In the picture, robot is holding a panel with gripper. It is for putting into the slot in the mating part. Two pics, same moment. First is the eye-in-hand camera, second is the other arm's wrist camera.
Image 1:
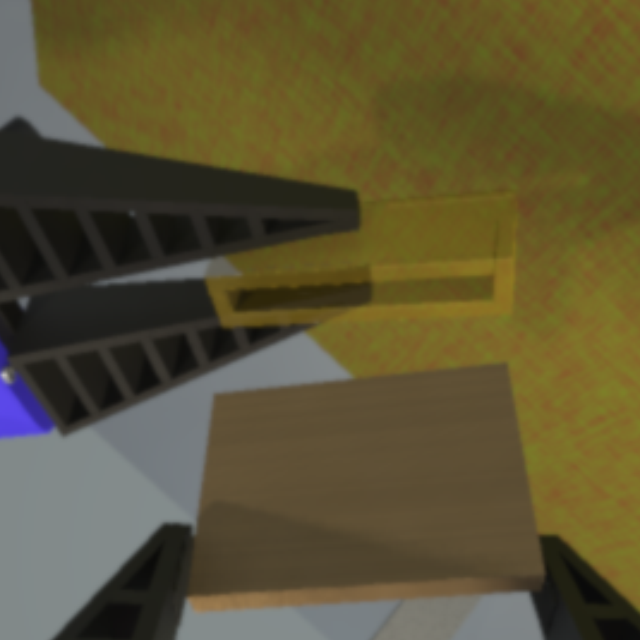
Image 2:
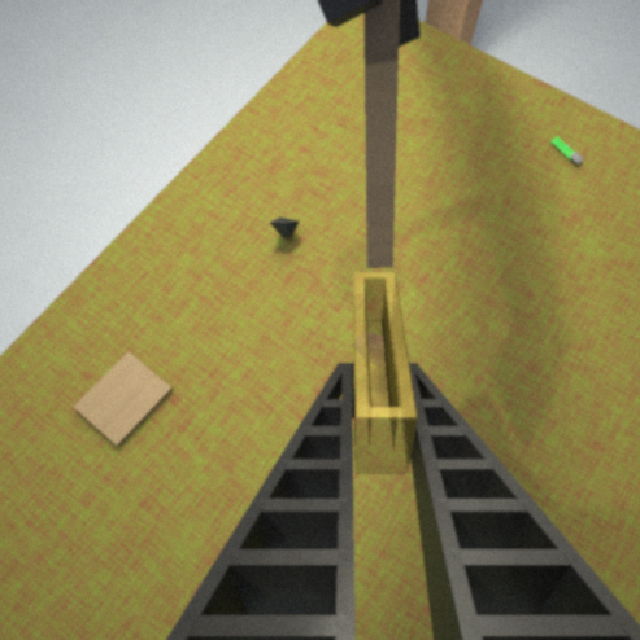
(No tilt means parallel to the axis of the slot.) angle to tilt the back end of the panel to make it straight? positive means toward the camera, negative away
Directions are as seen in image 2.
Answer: +9°
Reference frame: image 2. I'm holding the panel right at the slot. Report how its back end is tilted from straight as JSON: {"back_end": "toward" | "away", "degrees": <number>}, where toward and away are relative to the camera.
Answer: {"back_end": "away", "degrees": 9}
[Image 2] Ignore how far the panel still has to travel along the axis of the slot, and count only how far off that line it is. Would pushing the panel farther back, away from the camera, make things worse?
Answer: Yes
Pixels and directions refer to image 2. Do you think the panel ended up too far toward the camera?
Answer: No
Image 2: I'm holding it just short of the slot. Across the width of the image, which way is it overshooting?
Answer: To the left.
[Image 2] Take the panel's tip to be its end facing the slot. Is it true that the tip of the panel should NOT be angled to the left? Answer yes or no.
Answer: no
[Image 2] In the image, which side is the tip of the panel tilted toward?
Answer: Right
